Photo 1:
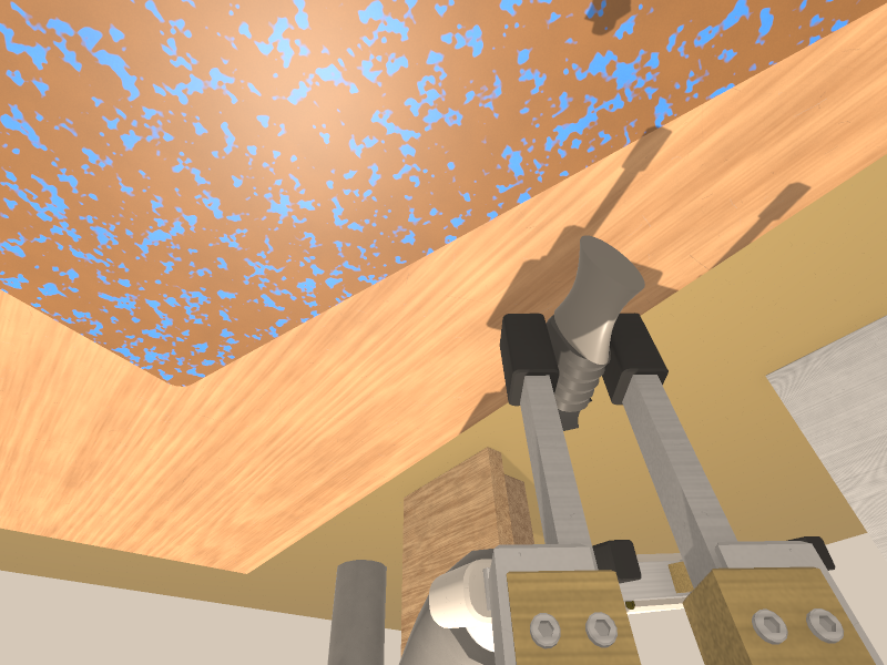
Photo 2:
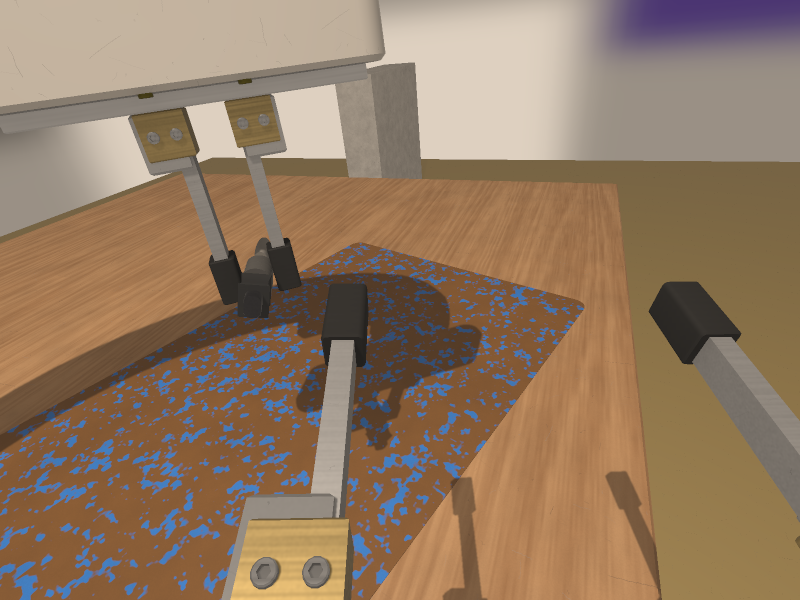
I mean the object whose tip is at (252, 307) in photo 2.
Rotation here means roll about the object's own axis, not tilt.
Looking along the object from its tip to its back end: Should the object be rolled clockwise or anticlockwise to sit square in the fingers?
anticlockwise

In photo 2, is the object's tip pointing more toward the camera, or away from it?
toward

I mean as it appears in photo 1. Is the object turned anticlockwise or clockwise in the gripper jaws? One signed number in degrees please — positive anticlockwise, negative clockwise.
17

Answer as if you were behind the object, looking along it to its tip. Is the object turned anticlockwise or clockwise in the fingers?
anticlockwise
